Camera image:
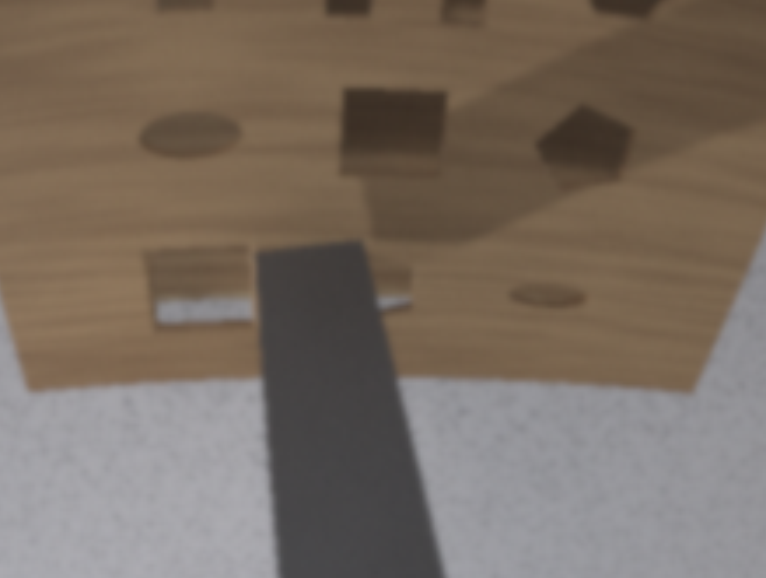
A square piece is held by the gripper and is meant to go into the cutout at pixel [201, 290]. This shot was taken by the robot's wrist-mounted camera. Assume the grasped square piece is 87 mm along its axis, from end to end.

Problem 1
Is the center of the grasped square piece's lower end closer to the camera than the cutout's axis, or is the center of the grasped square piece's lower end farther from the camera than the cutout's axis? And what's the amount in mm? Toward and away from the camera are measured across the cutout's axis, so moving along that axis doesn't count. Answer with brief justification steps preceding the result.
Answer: Tip at (312, 289), cutout at (201, 290)
Gap along the axis ≈ 7.3 mm
Pushed straight in, it lands at (312, 260)
Its miss has a component of 33.9 px closer to the camera
Scale that way ≈ 5.54 px/mm
Offset = 33.9 / 5.54 = 6.1 mm
Answer: Closer, 6.1 mm

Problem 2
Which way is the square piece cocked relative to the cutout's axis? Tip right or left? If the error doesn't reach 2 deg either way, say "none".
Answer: Left

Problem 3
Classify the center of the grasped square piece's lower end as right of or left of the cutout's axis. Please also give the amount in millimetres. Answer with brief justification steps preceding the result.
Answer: Tip at (312, 289), cutout at (201, 290)
Gap along the axis ≈ 7.3 mm
Pushed straight in, it lands at (312, 260)
Its miss has a component of 108.7 px right
Scale that way ≈ 6.98 px/mm
Offset = 108.7 / 6.98 = 15.6 mm
Answer: Right, 15.6 mm

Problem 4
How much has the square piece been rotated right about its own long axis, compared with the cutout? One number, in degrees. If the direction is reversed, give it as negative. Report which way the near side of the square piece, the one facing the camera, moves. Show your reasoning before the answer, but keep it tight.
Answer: Across its tip, its midline runs from (260, 296) to (365, 283)
Matched to the cutout, that would run from (259, 291) to (365, 287)
So it's rolled about 6° left
Answer: -6

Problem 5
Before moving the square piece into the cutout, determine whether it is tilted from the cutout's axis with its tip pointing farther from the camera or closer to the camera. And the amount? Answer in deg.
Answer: Farther, 5 deg

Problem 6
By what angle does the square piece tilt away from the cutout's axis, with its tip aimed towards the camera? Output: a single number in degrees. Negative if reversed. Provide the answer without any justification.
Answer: -5

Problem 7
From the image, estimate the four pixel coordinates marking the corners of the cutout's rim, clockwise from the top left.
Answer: (147, 252), (250, 247), (252, 326), (157, 330)

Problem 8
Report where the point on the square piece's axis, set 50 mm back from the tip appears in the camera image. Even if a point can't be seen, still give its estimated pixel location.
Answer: (355, 562)

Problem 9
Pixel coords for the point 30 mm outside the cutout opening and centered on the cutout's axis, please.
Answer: (184, 432)

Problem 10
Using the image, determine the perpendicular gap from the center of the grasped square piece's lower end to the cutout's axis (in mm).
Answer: 16.7 mm
